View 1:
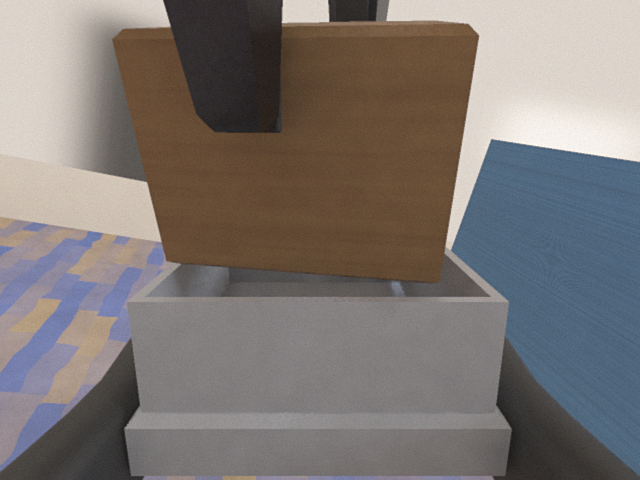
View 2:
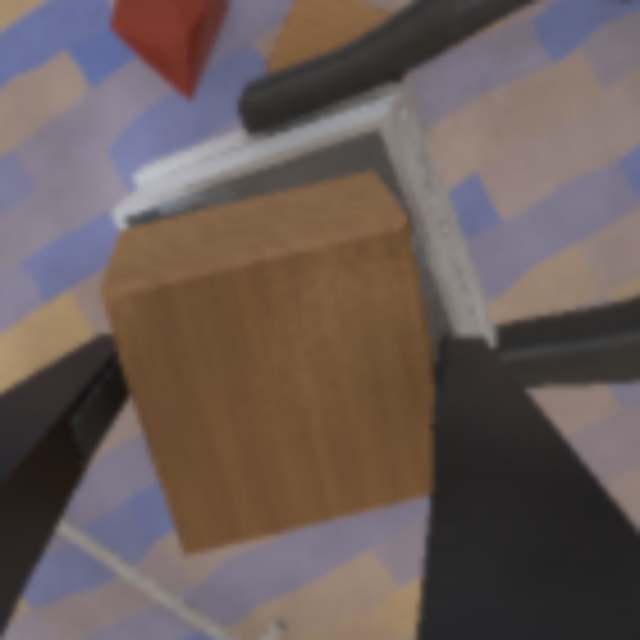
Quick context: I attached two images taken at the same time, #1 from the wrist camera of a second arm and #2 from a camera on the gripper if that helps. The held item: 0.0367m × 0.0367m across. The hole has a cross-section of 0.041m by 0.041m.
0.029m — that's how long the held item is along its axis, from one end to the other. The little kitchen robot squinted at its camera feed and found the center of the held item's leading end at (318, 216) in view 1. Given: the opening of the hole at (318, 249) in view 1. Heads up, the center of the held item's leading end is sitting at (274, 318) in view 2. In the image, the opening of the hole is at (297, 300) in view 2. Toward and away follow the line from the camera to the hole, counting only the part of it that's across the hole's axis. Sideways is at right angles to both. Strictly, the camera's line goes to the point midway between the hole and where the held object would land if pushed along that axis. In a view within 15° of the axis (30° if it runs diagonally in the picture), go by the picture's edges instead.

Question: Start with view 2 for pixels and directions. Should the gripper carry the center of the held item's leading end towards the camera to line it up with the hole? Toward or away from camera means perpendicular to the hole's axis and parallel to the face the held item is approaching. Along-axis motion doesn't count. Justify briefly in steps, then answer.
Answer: View 2: leading end at (274, 318), hole at (297, 300)
View 1: leading end at (318, 216), hole at (318, 249)
Let g be the gap along the axis, d the offset away from view 2's camera, and s the offset to the right in view 2
s ≈ -2.0 mm
In view 2 it looks 3.9 mm out along the axis: 0.42 g + 0.91 d + 0.01 s = 3.9
In view 1 it looks 5.6 mm out along the axis: 0.96 g + 0.19 d - 0.19 s = 5.6
Solving: g = 5.0 mm, d = 2.0 mm
Answer: yes

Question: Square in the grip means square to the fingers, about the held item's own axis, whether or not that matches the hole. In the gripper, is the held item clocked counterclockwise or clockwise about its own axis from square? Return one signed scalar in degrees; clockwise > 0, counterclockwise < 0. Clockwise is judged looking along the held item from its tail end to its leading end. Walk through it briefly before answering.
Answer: Across its leading end, its midline runs from (159, 346) to (390, 291)
Square in the fingers, that would run from (155, 328) to (392, 309)
So it's rolled about 9° counterclockwise
Answer: -9

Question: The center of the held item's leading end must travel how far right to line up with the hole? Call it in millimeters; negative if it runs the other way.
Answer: 2.0

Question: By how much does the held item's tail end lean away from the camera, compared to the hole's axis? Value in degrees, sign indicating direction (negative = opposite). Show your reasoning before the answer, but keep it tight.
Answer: Leading end at (274, 318)
20 mm back along its center line: (283, 370)
If it were straight, that would be at (245, 381)
The difference has a component of 23.2 px towards the camera
At about 6.84 px/mm, that's 23.2 / 6.84 = 3.4 mm
Its tail end leans asin(3.4 / 20) = 10° that way, so its leading end points away from the camera
Answer: -10

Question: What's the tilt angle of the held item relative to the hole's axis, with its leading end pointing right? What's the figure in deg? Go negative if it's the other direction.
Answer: -11

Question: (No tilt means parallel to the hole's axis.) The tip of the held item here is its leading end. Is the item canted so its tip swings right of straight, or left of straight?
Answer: Left

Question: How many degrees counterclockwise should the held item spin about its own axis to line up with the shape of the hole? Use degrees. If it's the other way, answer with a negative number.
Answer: 9

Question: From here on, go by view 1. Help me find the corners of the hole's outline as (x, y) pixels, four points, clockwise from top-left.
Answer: (144, 296), (225, 223), (412, 223), (491, 296)

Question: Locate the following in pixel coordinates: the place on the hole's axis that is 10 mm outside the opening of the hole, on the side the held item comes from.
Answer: (318, 190)

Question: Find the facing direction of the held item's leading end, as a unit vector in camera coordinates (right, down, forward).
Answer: [0.02, 0.87, 0.49]

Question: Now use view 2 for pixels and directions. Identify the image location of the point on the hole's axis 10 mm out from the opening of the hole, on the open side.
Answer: (285, 327)

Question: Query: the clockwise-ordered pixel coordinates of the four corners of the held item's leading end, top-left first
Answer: (128, 233), (367, 177), (411, 397), (190, 451)

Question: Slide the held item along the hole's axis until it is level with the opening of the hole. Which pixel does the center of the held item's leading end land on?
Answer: (280, 305)

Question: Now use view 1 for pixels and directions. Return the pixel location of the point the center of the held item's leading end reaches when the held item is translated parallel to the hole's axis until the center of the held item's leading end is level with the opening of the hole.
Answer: (318, 244)

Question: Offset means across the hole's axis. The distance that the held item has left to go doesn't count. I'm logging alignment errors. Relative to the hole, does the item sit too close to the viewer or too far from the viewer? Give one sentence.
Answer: It sits too far from the viewer.

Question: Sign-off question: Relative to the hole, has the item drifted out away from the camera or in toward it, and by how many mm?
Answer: Out away from the camera, 2.8 mm

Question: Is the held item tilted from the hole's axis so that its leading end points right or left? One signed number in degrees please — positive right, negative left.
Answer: 1

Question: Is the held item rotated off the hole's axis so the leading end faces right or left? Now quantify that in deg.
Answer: right, 1 deg
